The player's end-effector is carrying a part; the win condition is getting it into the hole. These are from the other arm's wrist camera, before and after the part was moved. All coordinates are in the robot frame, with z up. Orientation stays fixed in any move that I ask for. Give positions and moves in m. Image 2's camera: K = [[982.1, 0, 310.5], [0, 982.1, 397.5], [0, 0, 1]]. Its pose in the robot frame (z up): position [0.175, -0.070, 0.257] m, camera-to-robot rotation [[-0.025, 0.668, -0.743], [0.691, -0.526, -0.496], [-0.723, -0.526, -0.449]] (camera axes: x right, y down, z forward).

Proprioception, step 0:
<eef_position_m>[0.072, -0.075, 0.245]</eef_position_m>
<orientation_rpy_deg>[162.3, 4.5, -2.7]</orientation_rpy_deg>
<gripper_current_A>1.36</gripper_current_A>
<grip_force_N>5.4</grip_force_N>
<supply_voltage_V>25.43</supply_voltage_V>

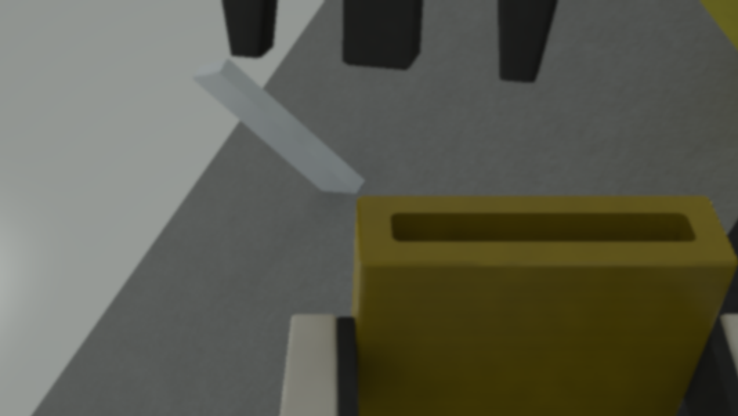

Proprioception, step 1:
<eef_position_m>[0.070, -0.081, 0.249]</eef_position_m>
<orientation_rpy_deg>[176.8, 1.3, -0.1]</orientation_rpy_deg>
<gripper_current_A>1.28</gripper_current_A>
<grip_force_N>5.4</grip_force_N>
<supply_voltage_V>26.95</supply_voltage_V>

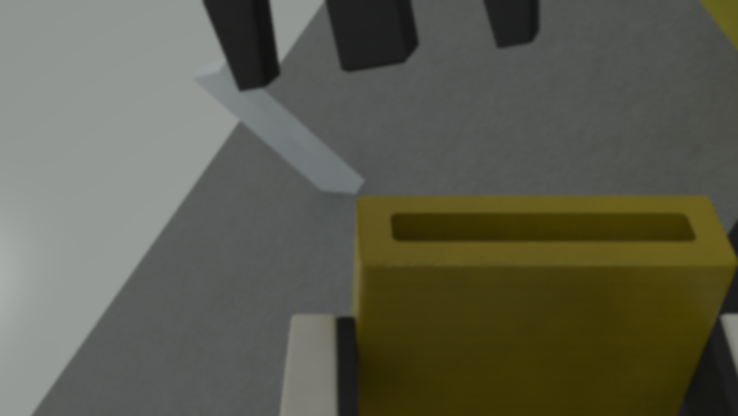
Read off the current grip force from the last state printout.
5.4 N
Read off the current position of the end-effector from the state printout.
[0.070, -0.081, 0.249]
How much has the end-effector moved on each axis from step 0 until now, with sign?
[-0.002, -0.006, 0.004]
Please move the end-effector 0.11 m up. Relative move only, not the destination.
[0.000, 0.000, 0.110]
